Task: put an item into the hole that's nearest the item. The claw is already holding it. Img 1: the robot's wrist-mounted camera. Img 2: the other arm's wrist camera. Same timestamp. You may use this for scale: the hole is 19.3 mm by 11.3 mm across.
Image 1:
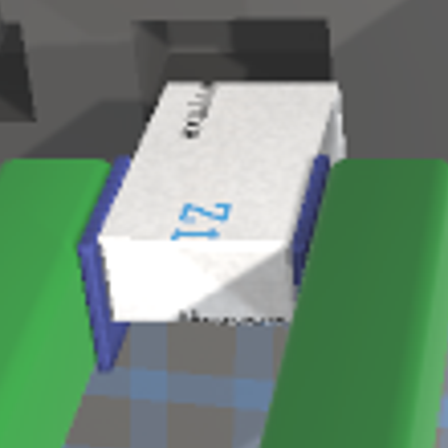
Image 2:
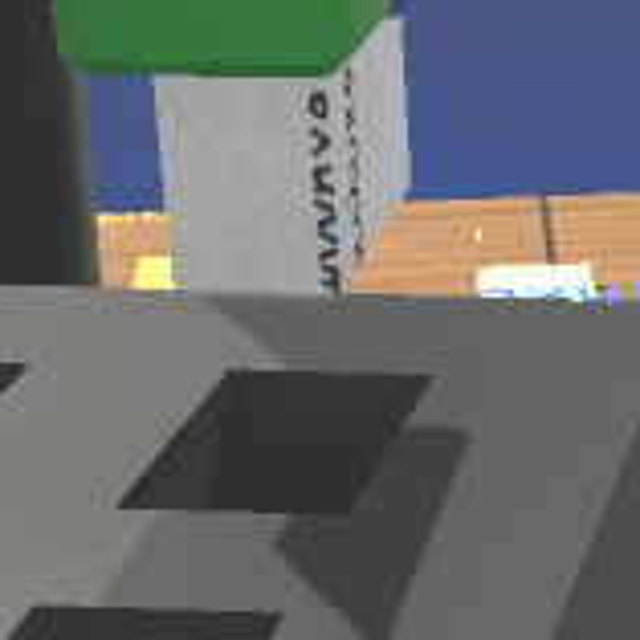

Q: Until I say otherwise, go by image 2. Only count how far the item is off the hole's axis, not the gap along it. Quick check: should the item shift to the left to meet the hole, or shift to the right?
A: It should shift to the left.

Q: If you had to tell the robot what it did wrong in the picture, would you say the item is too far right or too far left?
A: I'd say it's too far right.

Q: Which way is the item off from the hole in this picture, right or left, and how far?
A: Right, 1.4 mm

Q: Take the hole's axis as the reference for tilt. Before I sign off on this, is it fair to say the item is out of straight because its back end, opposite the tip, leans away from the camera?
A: No

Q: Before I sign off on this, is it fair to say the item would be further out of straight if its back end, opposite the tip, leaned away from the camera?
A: No

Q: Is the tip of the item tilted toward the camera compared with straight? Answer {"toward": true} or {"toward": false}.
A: {"toward": false}

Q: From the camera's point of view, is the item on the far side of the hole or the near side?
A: The far side

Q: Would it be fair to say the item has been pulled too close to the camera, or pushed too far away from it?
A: pushed

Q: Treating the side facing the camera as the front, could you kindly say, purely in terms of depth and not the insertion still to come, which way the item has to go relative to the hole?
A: Toward the front
